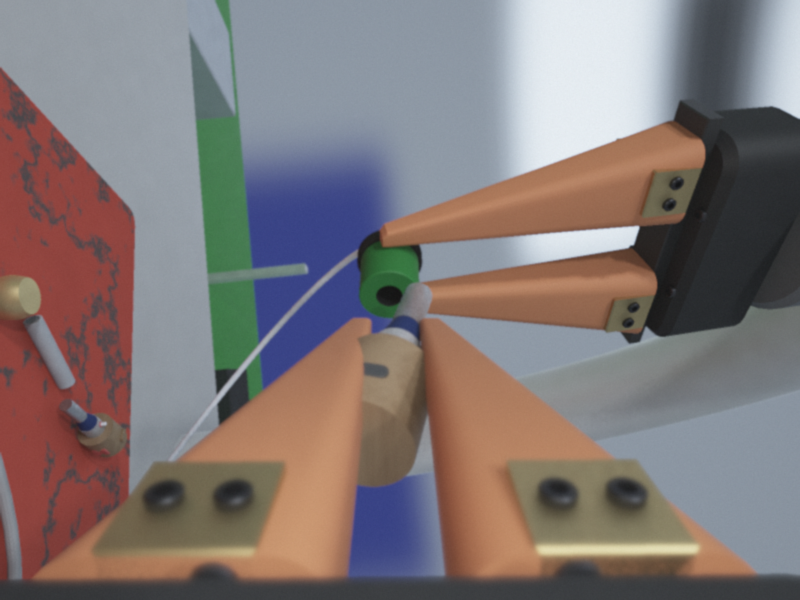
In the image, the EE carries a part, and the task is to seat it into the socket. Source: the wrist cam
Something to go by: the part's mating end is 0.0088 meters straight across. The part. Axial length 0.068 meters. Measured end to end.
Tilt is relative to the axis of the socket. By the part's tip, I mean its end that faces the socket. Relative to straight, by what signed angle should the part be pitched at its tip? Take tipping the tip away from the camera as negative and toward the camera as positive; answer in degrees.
+10°
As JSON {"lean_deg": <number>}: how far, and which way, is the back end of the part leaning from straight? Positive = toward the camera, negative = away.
{"lean_deg": 10}
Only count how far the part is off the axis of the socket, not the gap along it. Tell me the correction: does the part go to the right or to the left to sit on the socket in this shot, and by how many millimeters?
To the left, 9.5 millimeters
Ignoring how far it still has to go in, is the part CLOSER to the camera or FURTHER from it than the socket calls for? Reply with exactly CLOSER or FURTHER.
CLOSER
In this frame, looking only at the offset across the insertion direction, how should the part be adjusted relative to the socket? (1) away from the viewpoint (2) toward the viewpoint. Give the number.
1
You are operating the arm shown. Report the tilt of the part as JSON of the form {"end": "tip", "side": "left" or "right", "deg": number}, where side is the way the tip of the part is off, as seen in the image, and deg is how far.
{"end": "tip", "side": "right", "deg": 13}
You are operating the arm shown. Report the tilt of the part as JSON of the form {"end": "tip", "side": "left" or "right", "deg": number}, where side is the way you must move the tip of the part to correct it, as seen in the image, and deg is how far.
{"end": "tip", "side": "left", "deg": 13}
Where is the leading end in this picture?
(418, 294)
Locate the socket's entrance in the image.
(389, 296)
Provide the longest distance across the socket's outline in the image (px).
27 px
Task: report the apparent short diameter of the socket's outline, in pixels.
21 px
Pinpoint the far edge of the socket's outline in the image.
(389, 306)
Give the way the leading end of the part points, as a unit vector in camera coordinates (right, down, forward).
[0.22, -0.48, 0.85]
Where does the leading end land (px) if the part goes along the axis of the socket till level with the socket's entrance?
(417, 277)
